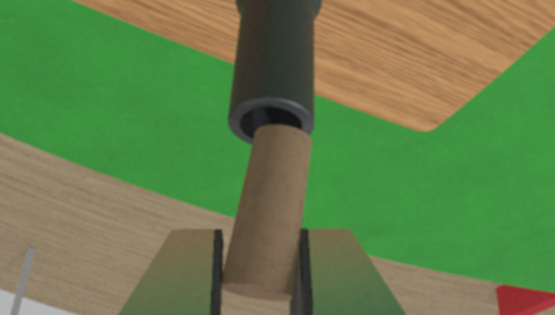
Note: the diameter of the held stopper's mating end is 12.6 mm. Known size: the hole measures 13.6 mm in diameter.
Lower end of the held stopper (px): (283, 138)
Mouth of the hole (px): (270, 125)
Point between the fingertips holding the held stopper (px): (261, 234)
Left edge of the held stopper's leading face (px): (255, 134)
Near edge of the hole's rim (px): (271, 106)
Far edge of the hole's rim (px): (270, 143)
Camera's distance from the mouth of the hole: 12.7 cm
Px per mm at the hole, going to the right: 4.7
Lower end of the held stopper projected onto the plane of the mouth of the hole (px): (284, 118)
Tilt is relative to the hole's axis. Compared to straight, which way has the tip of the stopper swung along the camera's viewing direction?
Toward the camera
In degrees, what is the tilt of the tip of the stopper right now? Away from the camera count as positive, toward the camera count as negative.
-8°
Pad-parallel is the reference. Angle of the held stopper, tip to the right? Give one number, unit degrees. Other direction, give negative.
10
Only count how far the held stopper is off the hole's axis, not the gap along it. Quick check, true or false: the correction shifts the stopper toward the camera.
False
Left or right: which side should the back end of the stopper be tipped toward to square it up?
Right
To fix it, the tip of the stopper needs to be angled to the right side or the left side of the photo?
It needs to be angled to the left side.
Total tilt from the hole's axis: 10°
